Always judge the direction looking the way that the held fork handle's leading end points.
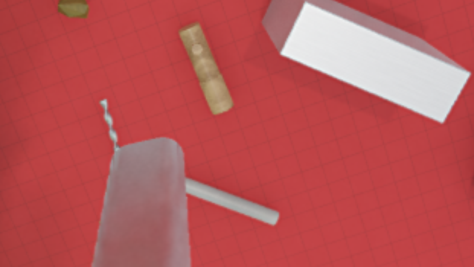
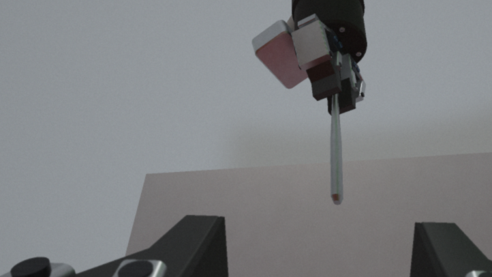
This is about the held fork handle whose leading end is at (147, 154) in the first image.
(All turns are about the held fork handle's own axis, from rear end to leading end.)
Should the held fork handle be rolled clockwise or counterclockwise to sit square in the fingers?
Clockwise
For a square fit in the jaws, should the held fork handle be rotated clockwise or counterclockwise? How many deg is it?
15° clockwise
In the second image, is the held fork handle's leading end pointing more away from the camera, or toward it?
Toward
